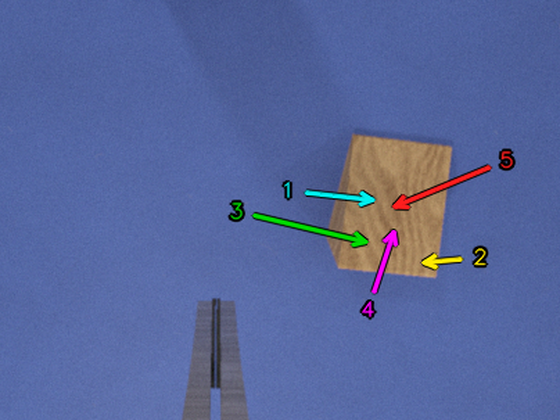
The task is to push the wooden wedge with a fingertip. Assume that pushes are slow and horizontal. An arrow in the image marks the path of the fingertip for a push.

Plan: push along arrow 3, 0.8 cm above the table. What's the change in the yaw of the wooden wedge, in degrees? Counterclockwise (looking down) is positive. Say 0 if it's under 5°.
26
